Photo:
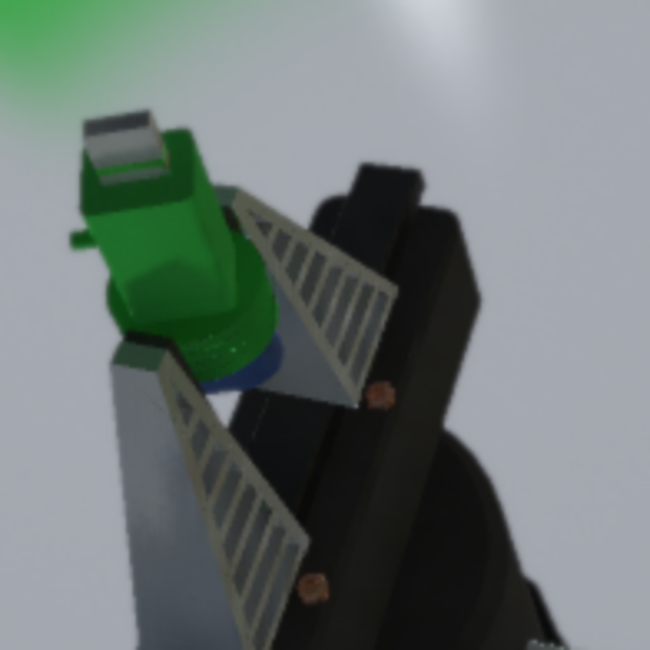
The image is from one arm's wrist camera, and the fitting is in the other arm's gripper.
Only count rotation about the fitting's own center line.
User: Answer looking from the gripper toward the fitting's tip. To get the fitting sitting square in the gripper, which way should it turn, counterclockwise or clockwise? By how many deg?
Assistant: counterclockwise, 23°

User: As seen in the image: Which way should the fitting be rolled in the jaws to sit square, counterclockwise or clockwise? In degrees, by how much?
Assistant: clockwise, 23°
